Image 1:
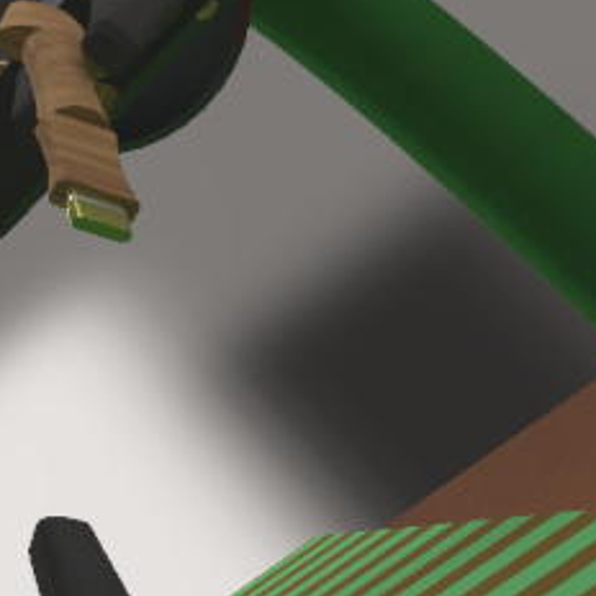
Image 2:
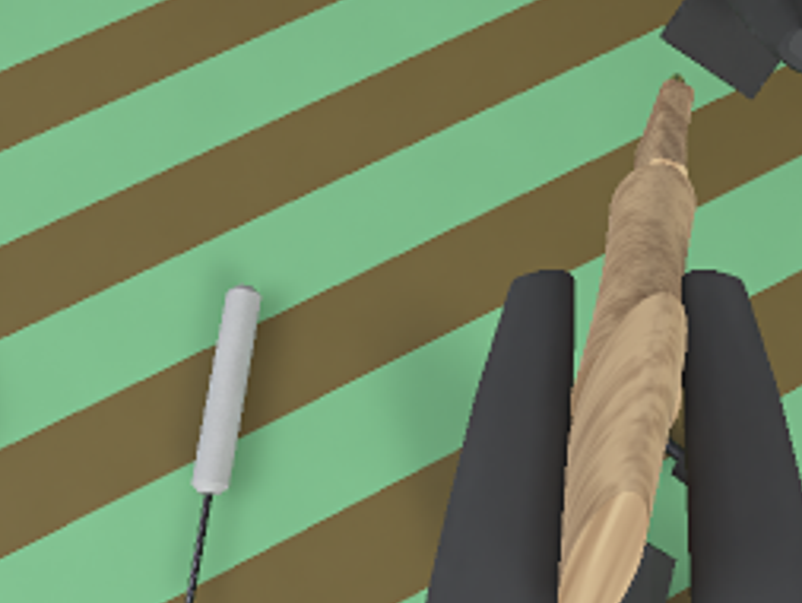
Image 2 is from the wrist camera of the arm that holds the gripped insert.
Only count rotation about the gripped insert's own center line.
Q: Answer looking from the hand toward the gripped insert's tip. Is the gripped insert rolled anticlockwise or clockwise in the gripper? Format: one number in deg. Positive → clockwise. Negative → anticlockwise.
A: 18.6

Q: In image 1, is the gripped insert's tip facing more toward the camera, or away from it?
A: Toward
